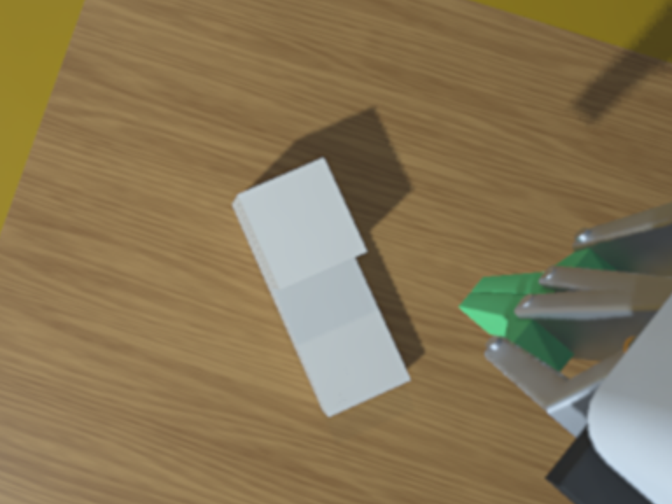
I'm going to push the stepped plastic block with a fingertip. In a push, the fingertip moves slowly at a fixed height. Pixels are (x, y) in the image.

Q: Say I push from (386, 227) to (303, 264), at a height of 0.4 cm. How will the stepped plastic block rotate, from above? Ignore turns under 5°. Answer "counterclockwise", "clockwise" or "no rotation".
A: no rotation
